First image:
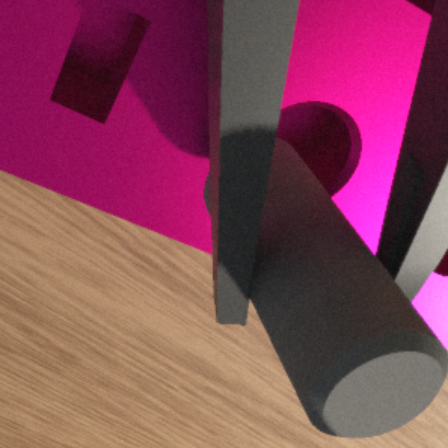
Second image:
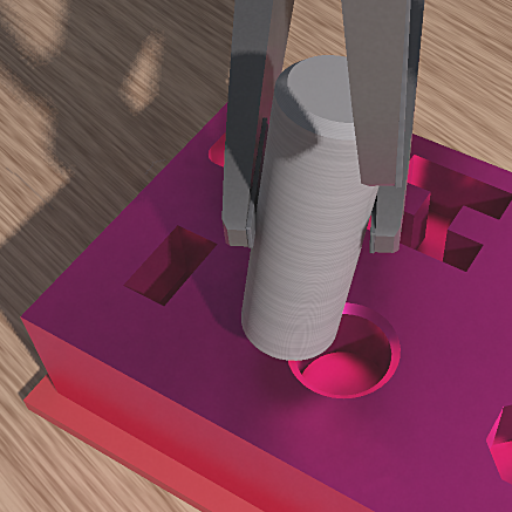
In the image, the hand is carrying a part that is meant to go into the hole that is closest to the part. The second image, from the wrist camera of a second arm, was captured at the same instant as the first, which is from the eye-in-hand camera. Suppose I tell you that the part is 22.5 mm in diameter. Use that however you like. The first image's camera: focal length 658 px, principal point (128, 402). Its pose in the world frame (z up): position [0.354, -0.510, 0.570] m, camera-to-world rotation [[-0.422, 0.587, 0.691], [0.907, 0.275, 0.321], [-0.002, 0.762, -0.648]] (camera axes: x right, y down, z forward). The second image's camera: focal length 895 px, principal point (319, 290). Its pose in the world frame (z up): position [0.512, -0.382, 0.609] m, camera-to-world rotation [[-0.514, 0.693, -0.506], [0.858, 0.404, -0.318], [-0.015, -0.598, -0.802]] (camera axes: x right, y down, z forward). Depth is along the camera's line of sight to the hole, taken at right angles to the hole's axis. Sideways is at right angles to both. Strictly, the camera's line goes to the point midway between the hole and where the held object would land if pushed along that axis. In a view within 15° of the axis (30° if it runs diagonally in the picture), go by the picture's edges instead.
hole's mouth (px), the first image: (301, 159)
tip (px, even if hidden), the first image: (250, 181)
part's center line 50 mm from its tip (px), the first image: (335, 319)
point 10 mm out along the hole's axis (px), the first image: (308, 183)
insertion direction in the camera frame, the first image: [0.00, -0.76, 0.65]
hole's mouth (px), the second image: (343, 348)
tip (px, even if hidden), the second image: (288, 325)
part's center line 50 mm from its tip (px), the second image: (322, 168)
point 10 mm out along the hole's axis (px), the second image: (343, 325)
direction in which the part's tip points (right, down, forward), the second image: [-0.16, 0.63, 0.76]
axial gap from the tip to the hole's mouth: 8.7 mm
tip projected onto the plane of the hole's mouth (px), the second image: (290, 346)
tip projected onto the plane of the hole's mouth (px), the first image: (245, 161)
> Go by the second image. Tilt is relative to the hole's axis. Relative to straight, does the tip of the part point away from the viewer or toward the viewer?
toward
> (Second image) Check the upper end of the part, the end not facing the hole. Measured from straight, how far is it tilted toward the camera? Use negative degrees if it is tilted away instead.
-3°
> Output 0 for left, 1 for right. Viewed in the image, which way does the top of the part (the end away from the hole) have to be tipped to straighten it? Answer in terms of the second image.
0
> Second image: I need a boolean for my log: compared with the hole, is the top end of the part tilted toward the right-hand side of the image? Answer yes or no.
yes
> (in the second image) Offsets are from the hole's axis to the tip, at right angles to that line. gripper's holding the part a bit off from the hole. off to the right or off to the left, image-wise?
to the left
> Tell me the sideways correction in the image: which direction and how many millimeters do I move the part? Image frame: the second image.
Right, 12.8 mm
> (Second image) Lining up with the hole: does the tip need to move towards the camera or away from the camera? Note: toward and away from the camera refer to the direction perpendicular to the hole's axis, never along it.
towards
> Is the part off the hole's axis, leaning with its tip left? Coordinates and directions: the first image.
yes
